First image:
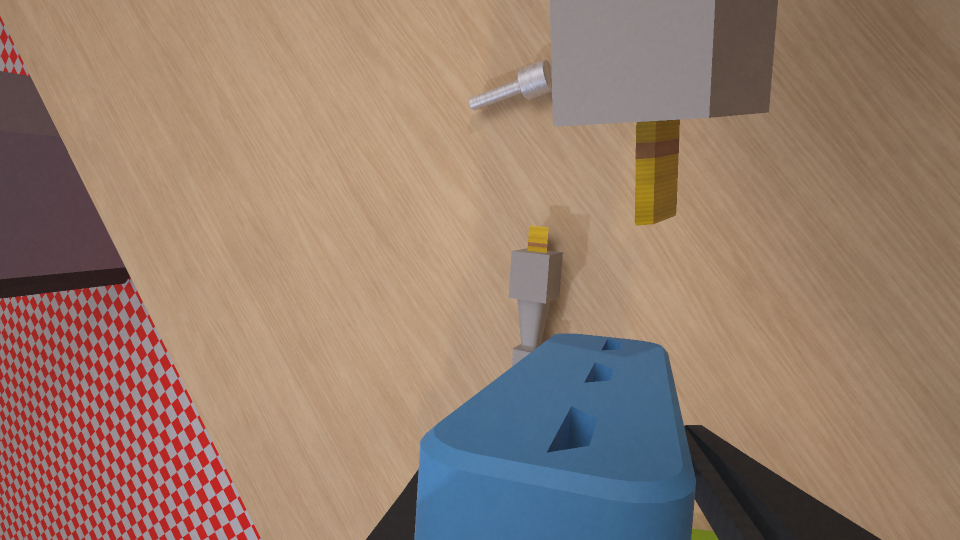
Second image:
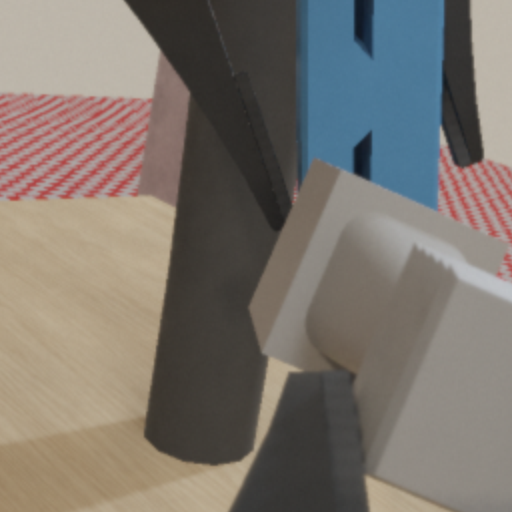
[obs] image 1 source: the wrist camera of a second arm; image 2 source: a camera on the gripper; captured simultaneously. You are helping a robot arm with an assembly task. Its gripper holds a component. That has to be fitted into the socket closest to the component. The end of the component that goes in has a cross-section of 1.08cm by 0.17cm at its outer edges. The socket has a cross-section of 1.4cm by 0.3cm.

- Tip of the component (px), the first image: (659, 219)
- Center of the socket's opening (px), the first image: (601, 372)
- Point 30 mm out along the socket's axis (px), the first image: (618, 148)
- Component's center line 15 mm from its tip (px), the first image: (662, 104)
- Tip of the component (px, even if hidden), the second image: (336, 248)
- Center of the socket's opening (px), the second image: (362, 171)
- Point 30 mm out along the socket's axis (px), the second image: (387, 245)
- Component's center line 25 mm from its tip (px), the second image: (366, 277)
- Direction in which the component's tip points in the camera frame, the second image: [-0.07, 0.02, 1.00]
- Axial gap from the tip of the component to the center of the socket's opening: 21.2 mm
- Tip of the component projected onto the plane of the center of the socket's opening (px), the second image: (325, 195)
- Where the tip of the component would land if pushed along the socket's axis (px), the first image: (646, 372)
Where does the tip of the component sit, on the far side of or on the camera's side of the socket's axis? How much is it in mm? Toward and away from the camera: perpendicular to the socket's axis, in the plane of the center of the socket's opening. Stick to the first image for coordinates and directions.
3.9 mm to the far side
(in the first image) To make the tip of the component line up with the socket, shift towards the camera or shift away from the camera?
Towards
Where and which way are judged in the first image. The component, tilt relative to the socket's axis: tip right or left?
Right
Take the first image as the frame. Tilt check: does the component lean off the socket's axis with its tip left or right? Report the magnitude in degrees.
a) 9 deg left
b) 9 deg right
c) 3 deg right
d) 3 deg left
c
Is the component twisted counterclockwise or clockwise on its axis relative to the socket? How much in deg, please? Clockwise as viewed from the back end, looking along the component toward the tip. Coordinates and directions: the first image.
25 deg clockwise
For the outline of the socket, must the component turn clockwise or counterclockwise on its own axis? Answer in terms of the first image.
Counterclockwise
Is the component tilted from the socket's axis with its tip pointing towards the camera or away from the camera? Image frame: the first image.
Away
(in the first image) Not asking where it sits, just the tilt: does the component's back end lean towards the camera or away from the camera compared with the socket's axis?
Towards
